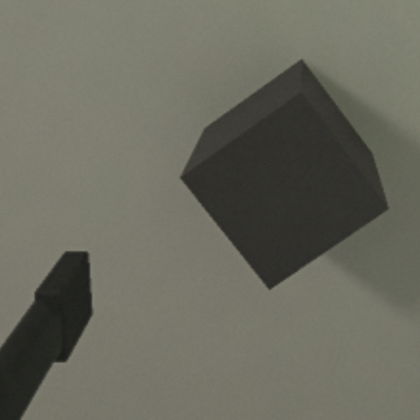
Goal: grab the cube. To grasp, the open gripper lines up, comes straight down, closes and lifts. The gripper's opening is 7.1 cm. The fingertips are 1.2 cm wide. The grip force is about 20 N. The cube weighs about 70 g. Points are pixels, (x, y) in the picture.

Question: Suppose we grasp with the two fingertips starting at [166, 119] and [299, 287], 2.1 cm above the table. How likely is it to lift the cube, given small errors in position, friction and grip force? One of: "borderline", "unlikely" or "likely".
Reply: likely
